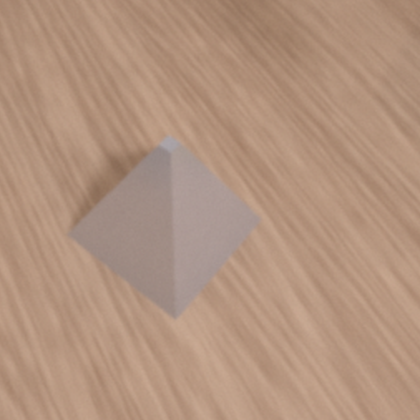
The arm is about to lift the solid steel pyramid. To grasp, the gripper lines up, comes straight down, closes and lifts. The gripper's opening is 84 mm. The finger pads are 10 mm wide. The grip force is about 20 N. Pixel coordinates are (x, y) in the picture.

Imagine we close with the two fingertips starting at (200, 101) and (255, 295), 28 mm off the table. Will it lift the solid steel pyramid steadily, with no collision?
No
